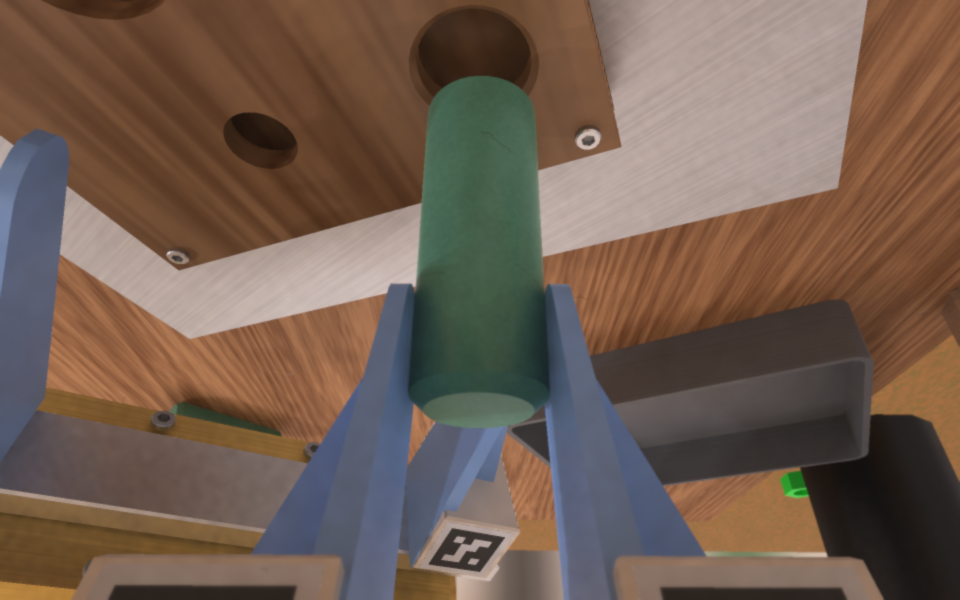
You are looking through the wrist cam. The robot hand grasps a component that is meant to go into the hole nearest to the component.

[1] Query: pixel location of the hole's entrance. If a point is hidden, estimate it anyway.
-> (473, 68)
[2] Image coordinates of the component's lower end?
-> (481, 111)
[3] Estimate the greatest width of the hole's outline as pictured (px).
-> 115 px
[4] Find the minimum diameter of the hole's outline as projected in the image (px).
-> 103 px
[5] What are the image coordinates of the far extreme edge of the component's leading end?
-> (481, 141)
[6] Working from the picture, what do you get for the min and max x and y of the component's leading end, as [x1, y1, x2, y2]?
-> [440, 77, 522, 141]
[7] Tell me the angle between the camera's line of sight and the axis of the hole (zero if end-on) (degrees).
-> 34 deg
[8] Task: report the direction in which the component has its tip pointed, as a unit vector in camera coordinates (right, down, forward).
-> [0.01, -0.87, 0.49]
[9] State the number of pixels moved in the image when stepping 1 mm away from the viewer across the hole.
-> 5.3
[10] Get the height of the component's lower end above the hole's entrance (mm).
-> 5.0 mm
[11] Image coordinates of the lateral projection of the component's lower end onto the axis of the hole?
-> (473, 87)
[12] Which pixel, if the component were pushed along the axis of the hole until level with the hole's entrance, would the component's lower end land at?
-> (481, 92)
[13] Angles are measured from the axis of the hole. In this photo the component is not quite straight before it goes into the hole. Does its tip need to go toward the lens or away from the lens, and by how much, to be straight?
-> Away from the lens, 6°
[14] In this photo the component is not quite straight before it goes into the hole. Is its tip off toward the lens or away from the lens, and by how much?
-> Toward the lens, 6°
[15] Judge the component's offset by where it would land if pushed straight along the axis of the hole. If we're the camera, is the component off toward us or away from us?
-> away from us
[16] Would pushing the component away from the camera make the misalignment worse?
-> Yes
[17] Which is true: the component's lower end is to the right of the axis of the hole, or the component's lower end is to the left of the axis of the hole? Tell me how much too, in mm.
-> right, 1.4 mm
